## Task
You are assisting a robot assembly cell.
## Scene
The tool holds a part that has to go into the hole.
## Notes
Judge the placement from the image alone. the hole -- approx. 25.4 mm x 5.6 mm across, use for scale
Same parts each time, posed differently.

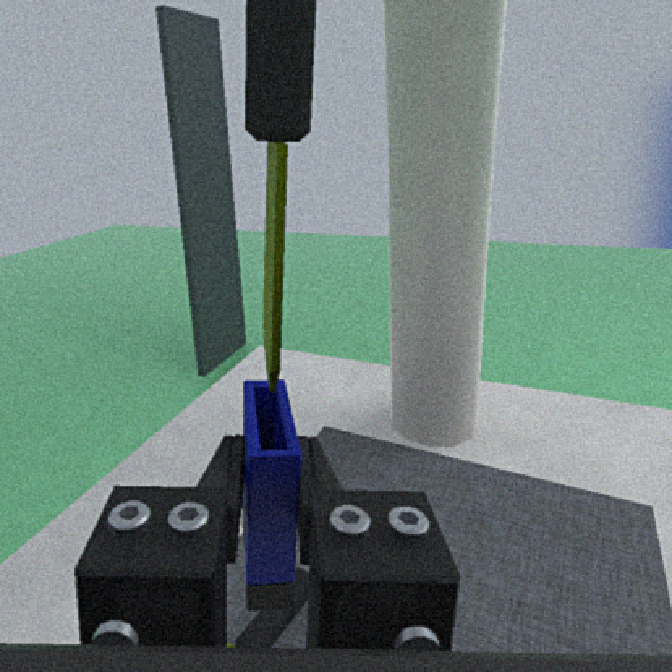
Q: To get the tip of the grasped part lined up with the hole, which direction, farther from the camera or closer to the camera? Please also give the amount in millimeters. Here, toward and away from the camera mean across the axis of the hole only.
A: 0 mm

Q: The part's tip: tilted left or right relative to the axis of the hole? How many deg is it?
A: 0 degrees

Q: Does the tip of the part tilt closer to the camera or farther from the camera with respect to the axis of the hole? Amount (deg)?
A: 0 degrees
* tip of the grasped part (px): (269, 380)
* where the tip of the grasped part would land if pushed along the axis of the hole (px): (268, 412)

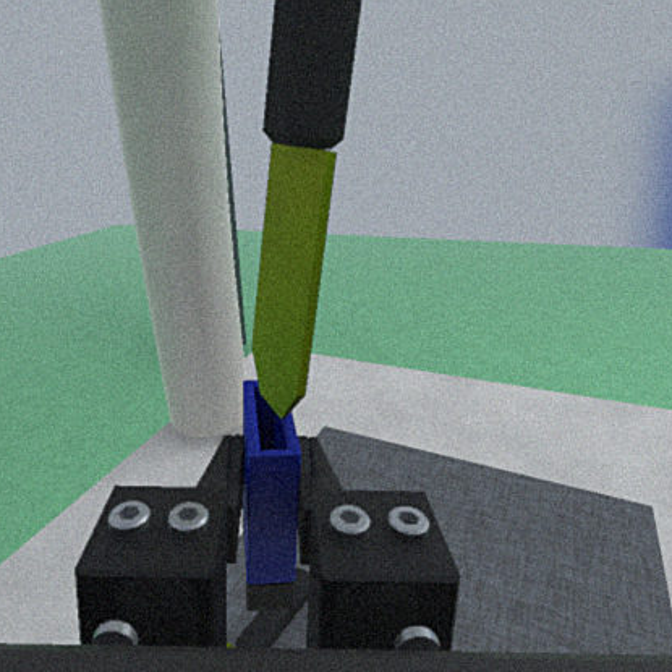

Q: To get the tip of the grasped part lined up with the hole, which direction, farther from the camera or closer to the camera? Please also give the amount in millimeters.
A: farther, 9 mm

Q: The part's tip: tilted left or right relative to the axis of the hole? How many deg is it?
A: left, 4 degrees

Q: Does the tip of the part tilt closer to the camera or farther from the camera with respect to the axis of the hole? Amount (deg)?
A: closer, 2 degrees
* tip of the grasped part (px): (272, 405)
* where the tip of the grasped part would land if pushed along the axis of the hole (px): (271, 438)
